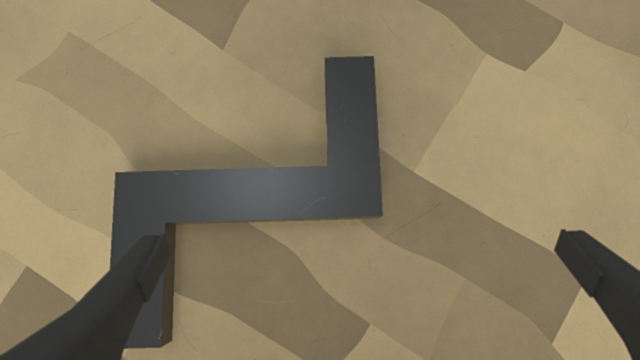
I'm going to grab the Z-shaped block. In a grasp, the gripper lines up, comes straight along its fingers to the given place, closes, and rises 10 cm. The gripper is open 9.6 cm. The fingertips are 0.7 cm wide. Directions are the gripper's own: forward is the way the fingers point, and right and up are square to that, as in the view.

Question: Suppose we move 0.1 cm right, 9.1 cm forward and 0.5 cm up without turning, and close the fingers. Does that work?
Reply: Yes.

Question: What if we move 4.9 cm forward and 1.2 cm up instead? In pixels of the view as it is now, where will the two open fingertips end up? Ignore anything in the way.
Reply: (207, 123) and (493, 119)

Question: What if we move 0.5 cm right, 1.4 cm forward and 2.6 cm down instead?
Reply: (215, 281) and (525, 277)
